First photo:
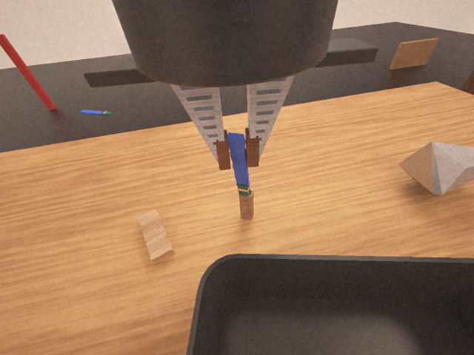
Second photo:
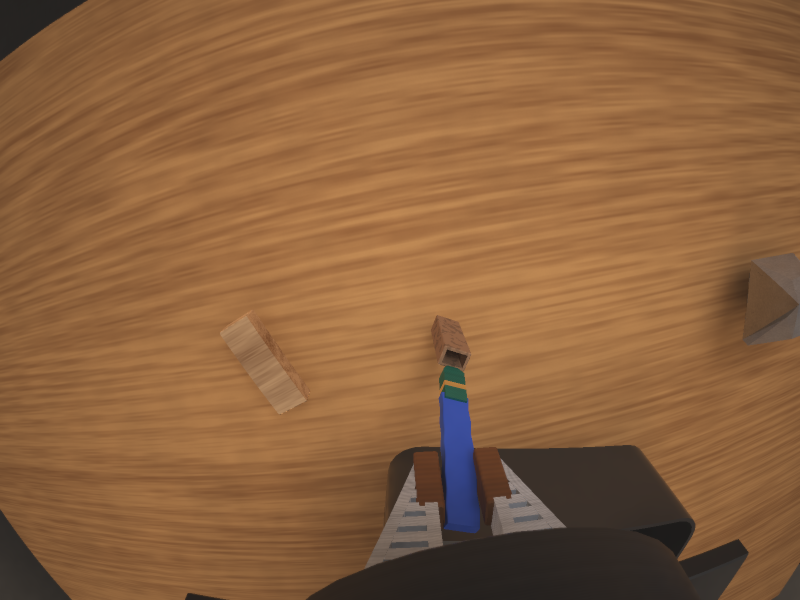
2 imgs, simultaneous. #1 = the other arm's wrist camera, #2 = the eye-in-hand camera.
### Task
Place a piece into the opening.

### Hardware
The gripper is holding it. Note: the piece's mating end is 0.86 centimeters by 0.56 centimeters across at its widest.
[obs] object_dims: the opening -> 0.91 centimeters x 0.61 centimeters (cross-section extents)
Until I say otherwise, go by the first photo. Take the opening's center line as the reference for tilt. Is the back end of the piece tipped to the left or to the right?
left
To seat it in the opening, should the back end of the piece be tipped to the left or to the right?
right
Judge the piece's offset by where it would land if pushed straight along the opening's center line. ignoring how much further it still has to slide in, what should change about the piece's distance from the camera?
make it farther
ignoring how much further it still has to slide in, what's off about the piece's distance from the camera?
it's too close
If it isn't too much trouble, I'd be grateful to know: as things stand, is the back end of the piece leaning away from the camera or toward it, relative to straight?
Toward
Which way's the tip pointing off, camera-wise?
Away from the camera.
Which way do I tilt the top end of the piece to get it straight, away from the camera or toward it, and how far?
Away from the camera, 12 degrees
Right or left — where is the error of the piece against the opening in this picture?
Left
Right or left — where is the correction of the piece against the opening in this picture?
Right
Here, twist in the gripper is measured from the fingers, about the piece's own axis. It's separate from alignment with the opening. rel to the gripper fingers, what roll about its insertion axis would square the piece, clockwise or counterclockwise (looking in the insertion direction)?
counterclockwise
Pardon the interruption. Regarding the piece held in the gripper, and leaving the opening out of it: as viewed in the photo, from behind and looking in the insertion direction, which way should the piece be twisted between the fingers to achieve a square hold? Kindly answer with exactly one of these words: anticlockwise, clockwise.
anticlockwise
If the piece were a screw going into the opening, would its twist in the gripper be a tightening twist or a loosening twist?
It would be a tightening twist of 19 degrees.
